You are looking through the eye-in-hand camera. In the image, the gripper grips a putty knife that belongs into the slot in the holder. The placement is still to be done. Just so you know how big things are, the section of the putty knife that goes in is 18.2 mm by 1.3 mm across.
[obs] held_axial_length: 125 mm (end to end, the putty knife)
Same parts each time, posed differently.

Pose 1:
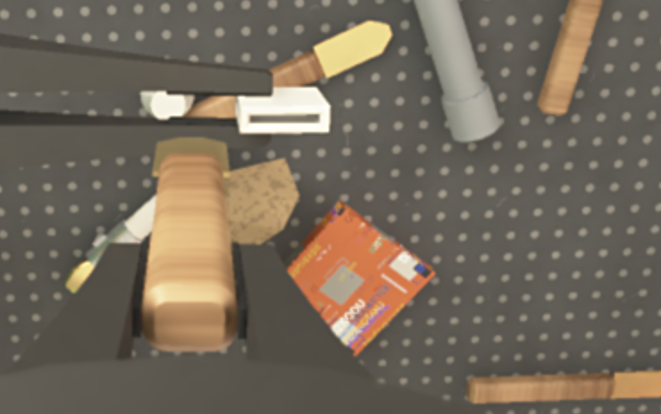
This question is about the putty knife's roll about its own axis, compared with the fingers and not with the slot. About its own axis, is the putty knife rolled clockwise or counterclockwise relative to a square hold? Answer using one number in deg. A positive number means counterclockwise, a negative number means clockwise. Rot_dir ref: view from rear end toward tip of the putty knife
0

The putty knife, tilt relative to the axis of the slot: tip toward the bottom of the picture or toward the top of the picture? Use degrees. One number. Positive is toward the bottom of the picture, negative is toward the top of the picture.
0

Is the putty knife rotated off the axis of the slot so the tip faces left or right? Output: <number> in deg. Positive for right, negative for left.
1

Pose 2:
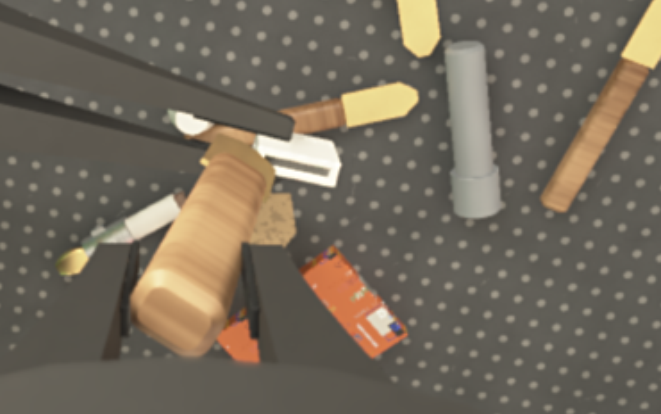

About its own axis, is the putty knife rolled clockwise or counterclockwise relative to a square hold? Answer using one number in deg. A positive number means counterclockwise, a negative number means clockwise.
-31

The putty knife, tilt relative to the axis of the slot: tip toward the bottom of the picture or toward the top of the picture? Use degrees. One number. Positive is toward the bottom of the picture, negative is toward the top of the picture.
1

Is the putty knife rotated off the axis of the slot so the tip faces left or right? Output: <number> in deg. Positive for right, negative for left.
5

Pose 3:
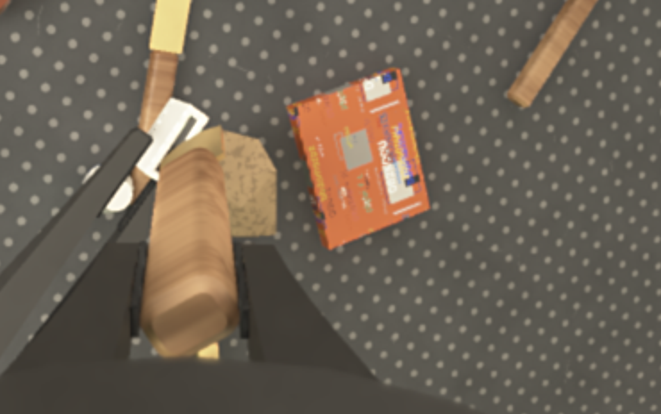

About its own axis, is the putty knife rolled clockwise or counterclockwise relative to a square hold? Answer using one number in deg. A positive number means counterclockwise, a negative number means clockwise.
32

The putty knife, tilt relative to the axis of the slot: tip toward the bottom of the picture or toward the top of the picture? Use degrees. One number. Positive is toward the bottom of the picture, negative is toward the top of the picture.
-7

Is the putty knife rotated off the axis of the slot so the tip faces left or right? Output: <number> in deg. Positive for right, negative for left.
12

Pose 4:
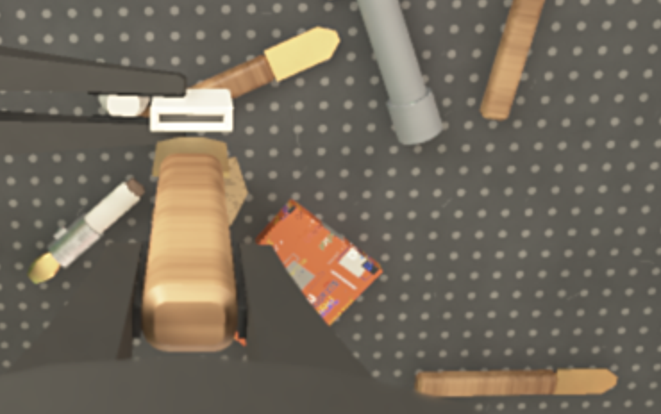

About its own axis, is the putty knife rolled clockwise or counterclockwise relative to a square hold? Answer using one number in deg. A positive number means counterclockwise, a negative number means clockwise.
0

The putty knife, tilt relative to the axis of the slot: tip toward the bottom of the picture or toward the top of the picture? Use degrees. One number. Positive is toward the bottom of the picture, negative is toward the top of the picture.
0

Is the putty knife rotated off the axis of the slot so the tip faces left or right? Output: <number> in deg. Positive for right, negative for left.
0

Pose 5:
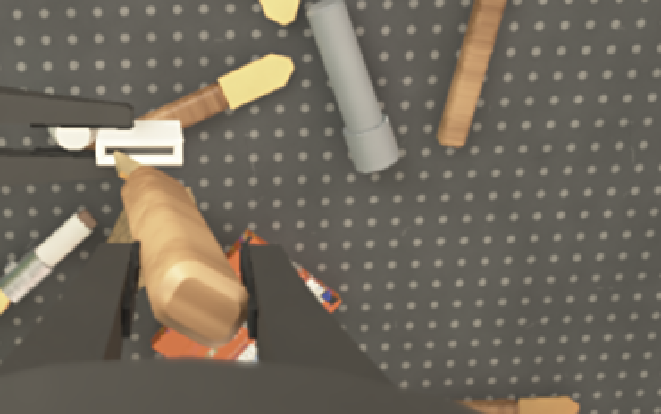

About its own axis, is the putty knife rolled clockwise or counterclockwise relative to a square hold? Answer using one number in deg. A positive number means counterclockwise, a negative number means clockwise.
-31

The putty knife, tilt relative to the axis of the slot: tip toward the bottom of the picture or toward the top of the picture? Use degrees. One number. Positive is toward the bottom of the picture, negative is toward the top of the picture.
3

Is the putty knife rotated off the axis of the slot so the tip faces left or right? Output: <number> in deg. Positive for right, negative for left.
-5

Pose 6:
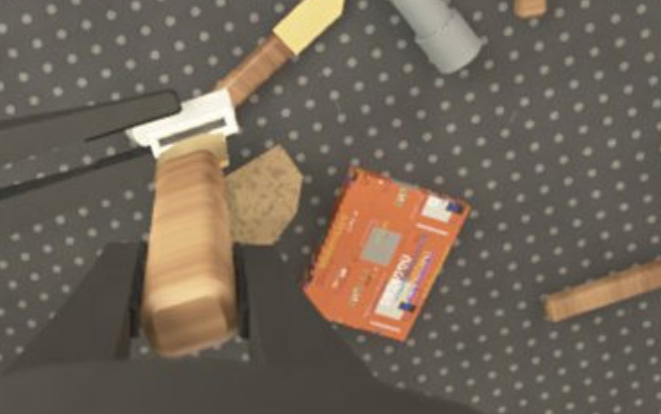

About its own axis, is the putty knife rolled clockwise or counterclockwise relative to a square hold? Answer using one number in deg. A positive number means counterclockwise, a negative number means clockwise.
19

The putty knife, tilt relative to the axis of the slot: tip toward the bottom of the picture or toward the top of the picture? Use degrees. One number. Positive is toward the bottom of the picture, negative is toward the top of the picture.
0

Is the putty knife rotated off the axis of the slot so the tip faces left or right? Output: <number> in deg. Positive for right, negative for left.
0

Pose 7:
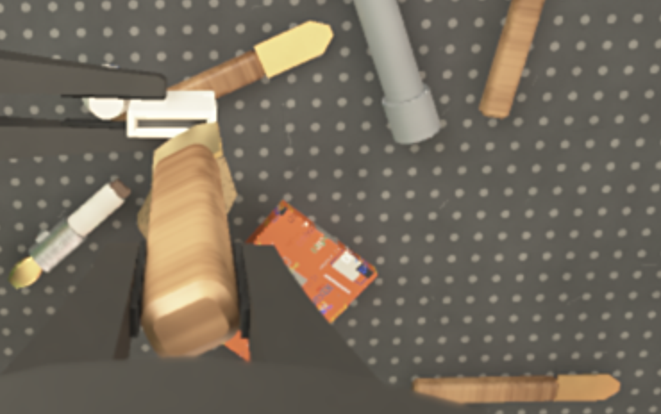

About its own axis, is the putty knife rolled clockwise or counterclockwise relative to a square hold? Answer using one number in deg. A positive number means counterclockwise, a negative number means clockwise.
27

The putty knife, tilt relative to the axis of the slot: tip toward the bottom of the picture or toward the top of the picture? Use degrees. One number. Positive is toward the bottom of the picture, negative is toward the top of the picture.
-1

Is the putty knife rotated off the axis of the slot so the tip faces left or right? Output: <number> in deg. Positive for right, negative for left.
0
